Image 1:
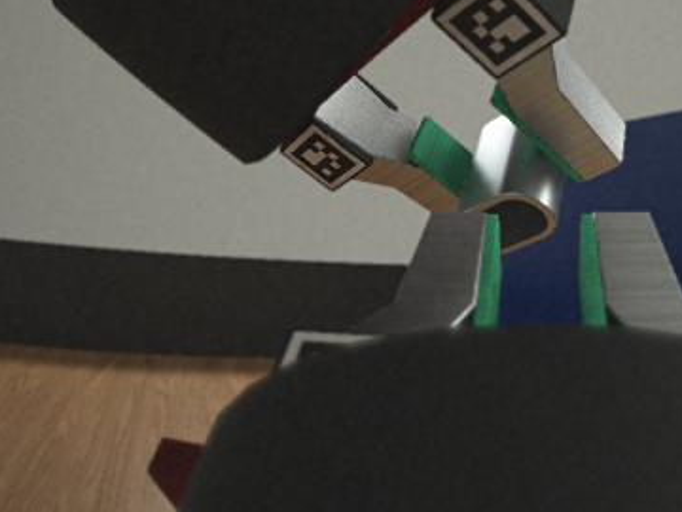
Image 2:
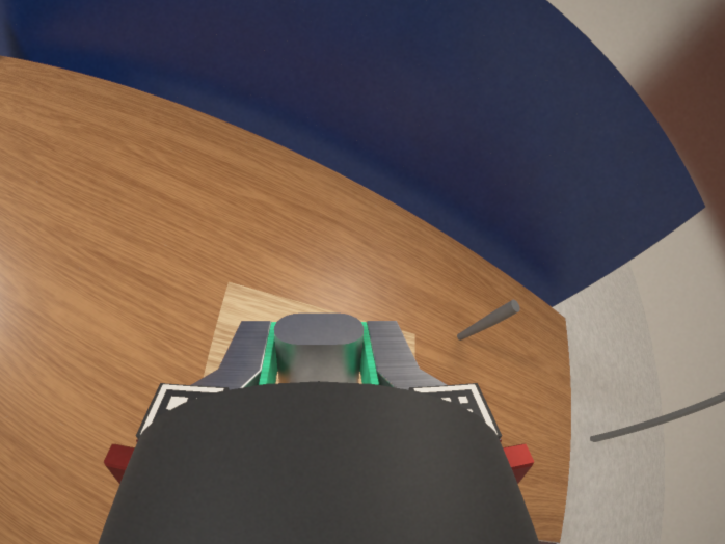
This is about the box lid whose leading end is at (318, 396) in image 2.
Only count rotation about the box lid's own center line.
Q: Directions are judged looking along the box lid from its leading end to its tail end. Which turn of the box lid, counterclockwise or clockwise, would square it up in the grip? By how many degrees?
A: 0°
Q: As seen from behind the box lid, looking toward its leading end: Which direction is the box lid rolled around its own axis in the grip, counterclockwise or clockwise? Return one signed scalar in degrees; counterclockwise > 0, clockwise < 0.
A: 0
